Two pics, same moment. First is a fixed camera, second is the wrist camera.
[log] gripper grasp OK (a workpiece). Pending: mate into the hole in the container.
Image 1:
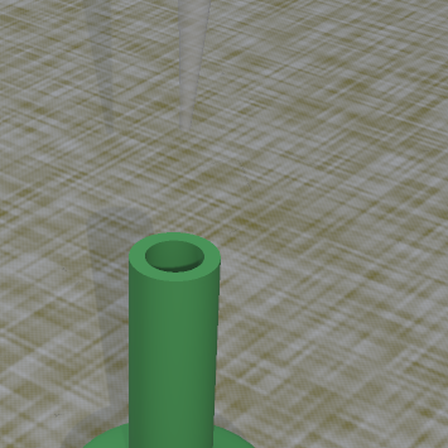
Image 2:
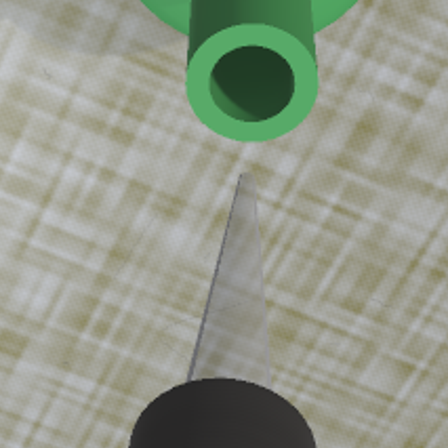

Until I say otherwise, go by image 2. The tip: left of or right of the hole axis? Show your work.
Tip at (246, 179), hole at (251, 84)
Gap along the axis ≈ 26.9 mm
Pushed straight in, it lands at (246, 75)
Its miss has a component of 5.8 px left
Scale that way ≈ 7.6 px/mm
Offset = 5.8 / 7.6 = 0.8 mm
Answer: Left
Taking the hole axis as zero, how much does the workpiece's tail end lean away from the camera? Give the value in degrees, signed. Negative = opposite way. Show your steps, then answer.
Tip at (246, 179)
30 mm back along its center line: (234, 322)
If it were straight, that would be at (248, 332)
The difference has a component of 9.3 px towards the camera
At about 8.17 px/mm, that's 9.3 / 8.17 = 1.1 mm
Its tail end leans asin(1.1 / 30) = 2° that way, so its tip points away from the camera
Answer: -2
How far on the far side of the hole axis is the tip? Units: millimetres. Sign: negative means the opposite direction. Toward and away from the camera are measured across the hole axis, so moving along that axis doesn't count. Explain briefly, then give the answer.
Image 2: tip at (246, 179), hole at (251, 84)
Image 1: tip at (185, 128), hole at (174, 256)
Let g be the gap along the axis, d the offset away from image 2's camera, and s the offset to the right in image 2
s ≈ -0.8 mm
In image 2 it looks 11.1 mm out along the axis: 0.46 g + 0.89 d = 11.1
In image 1 it looks 23.0 mm out along the axis: 0.85 g + 0.1 d - 0.53 s = 23.0
Solving: g = 26.7 mm, d = -1.3 mm
Answer: -1.3
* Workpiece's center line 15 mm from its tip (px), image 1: (191, 50)
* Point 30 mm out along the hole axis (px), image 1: (177, 114)
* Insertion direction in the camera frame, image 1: [0.01, 0.83, 0.56]
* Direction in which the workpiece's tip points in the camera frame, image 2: [0.08, -0.46, 0.88]
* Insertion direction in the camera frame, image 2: [0.03, -0.49, 0.87]
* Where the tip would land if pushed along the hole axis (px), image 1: (182, 254)
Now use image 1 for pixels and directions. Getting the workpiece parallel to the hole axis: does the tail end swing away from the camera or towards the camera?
Towards
